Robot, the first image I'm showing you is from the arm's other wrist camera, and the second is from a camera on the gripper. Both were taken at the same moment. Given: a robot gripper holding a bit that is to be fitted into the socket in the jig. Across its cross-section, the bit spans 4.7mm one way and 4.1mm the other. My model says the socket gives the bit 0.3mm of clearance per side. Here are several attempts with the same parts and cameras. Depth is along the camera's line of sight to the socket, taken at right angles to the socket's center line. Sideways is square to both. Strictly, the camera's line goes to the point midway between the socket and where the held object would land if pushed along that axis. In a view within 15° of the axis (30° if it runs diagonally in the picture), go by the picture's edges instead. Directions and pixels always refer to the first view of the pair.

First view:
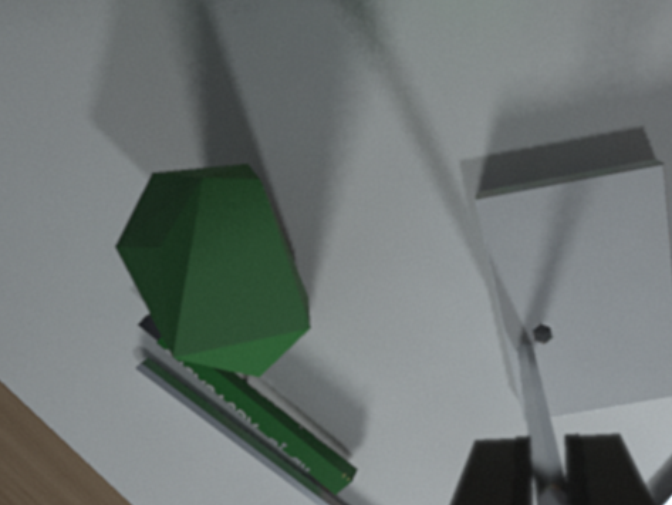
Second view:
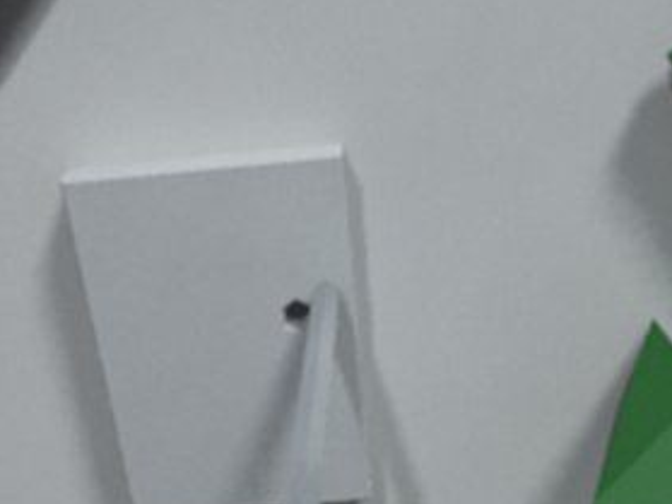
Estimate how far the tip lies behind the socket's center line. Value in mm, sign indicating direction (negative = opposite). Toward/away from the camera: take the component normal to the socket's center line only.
4
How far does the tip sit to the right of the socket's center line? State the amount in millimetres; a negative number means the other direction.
-5
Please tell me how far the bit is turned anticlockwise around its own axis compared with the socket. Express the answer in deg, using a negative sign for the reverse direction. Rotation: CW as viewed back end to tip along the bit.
-8
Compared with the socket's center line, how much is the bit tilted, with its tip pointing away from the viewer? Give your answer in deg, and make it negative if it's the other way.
9
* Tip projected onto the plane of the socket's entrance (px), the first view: (525, 350)
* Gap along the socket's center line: 1 mm

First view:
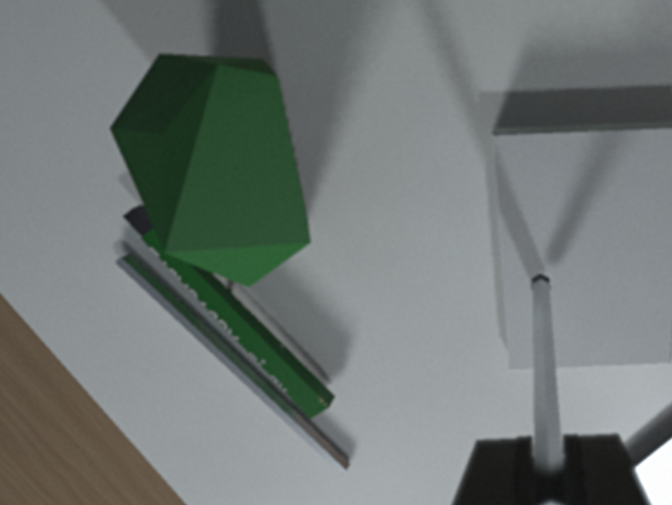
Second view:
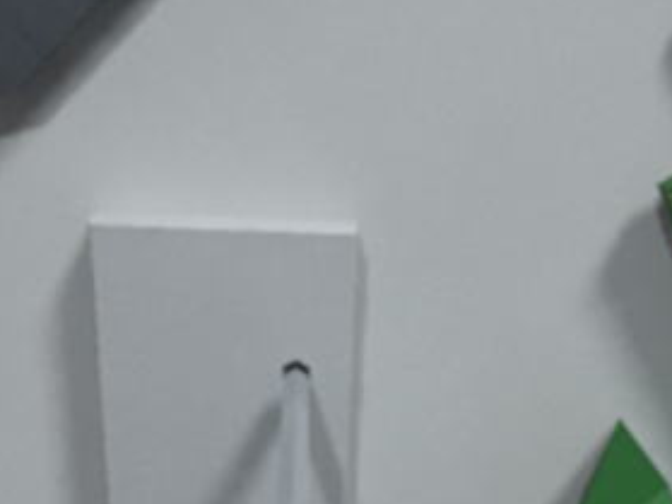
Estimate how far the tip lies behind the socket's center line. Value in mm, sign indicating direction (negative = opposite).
0
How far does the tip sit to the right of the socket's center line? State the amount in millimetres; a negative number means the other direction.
0
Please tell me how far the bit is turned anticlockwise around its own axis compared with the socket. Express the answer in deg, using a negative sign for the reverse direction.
0
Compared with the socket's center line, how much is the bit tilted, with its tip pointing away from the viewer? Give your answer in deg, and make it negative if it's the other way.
0
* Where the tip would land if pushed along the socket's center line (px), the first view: (540, 283)
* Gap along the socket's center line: 3 mm

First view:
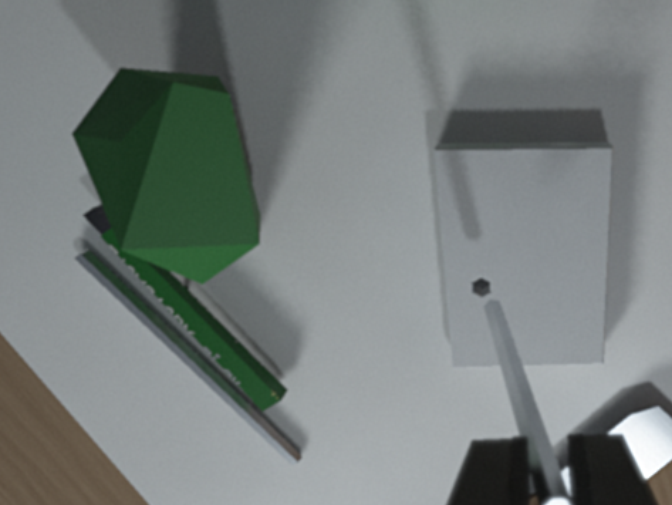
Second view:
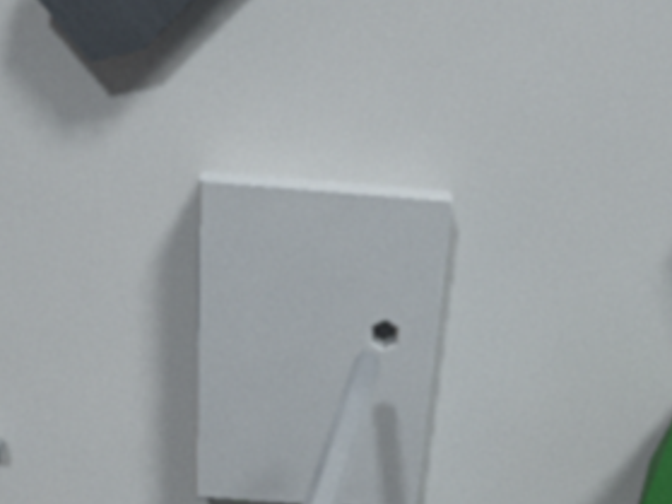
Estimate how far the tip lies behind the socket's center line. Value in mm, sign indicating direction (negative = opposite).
-1
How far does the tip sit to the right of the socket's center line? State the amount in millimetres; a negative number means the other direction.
3
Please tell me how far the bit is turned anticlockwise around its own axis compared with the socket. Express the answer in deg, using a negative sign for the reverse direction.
17
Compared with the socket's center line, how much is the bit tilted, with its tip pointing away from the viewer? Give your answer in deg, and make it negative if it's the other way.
4
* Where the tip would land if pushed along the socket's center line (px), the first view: (494, 285)
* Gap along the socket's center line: 16 mm

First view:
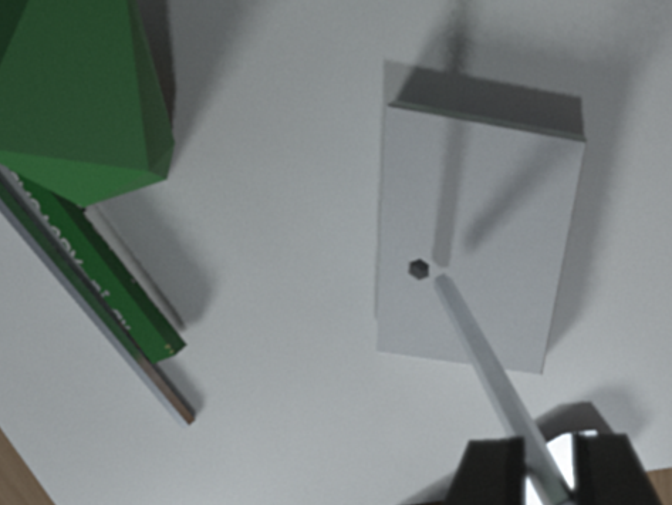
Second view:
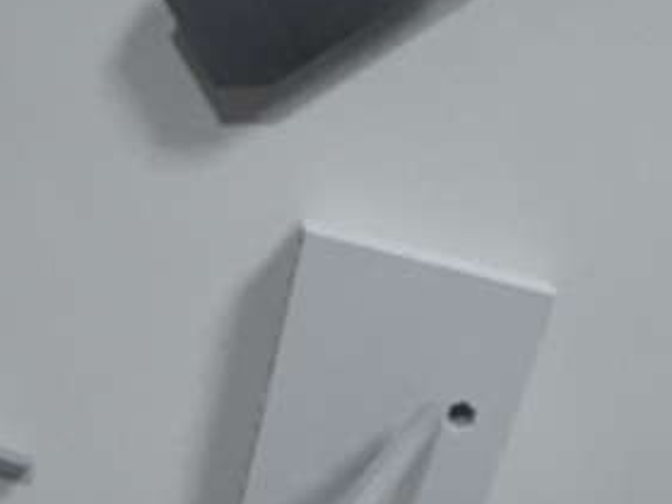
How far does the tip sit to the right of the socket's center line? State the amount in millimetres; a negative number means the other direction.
6
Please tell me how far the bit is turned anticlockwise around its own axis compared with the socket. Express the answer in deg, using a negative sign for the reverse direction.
-1
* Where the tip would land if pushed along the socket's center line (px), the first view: (444, 275)
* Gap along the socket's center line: 5 mm

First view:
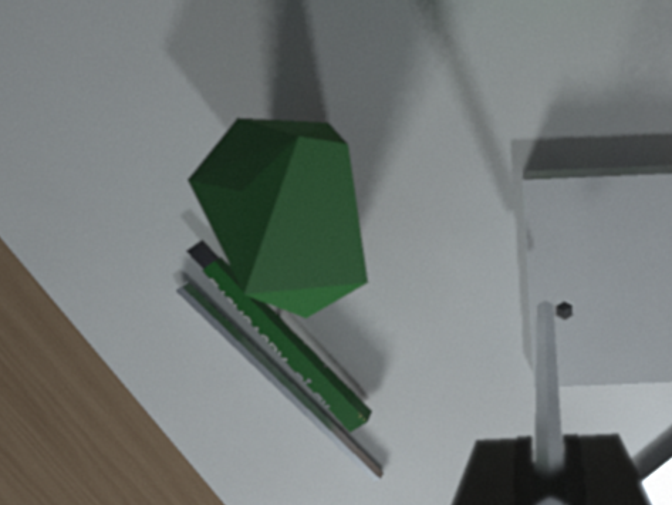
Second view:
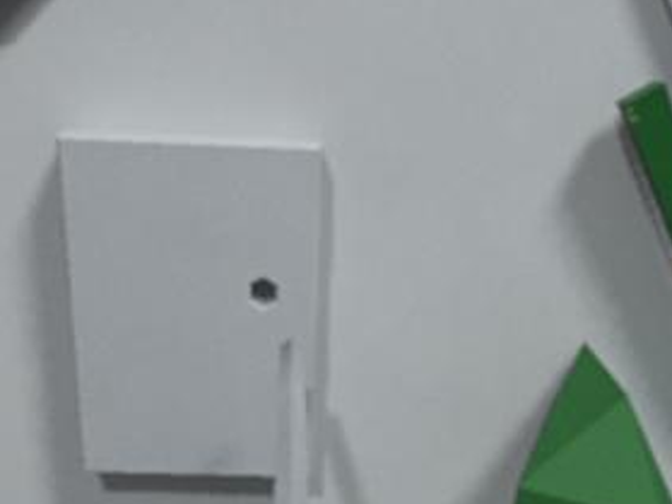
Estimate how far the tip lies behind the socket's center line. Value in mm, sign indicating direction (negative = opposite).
-7
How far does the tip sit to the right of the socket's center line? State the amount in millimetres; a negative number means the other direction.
-5
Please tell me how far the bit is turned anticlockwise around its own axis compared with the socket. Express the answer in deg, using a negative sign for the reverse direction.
0
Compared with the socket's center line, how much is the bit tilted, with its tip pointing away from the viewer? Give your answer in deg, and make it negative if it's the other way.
4
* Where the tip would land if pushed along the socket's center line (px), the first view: (544, 289)
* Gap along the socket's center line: 14 mm
